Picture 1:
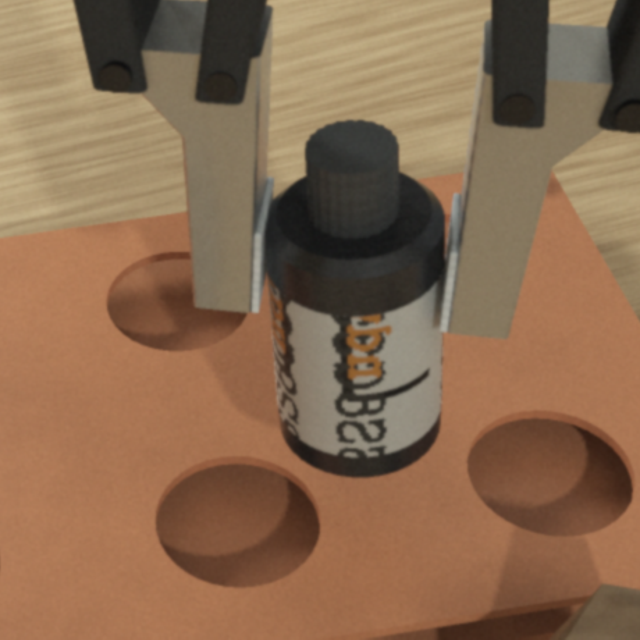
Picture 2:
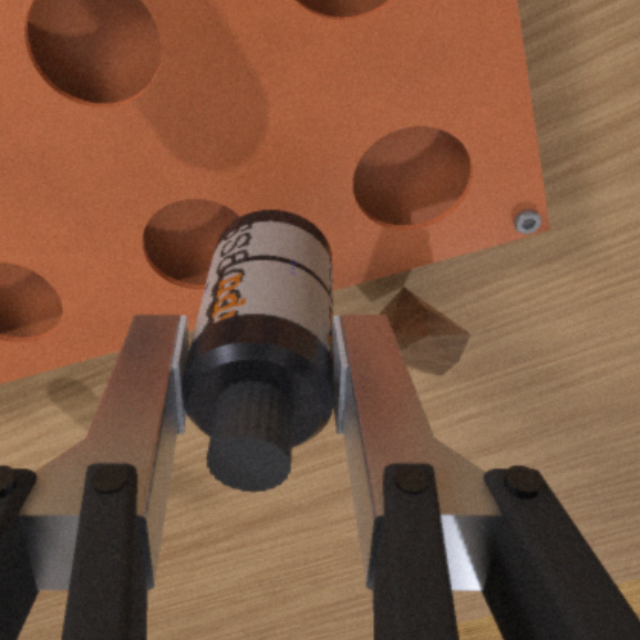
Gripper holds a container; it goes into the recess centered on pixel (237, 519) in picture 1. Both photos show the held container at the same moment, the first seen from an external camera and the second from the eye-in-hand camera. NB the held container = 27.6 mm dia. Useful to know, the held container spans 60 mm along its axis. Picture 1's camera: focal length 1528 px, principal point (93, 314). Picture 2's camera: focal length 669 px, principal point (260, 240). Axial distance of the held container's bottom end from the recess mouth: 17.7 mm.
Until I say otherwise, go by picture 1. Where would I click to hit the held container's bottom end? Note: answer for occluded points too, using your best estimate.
(359, 426)
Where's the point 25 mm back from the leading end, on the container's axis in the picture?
(356, 320)
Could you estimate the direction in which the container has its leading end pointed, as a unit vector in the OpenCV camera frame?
[0.14, 0.74, 0.66]
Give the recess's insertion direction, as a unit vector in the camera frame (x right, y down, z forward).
[0.06, 0.71, 0.70]
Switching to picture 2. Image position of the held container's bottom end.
(273, 255)
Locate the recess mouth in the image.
(197, 246)
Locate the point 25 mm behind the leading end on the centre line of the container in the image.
(265, 324)
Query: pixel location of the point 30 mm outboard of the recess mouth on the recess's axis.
(188, 322)
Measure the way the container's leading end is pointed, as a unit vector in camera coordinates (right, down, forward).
[0.09, -0.55, 0.83]
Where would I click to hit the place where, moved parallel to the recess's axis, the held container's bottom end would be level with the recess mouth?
(272, 214)
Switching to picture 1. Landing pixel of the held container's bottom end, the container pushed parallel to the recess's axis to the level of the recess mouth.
(353, 490)
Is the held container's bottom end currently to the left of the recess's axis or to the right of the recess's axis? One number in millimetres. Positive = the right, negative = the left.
+20
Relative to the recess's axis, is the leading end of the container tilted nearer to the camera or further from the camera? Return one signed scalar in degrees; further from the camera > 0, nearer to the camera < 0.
-2
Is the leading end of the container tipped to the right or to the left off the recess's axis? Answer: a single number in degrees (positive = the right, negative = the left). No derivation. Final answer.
+5
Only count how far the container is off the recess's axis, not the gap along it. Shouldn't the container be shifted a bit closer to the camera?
Yes
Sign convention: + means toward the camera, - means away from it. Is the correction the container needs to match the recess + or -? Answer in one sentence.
The correction is +.
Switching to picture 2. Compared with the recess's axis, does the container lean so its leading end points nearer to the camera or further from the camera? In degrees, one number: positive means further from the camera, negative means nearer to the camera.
+1
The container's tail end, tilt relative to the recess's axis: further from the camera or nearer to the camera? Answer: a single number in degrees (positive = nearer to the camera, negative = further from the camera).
+1
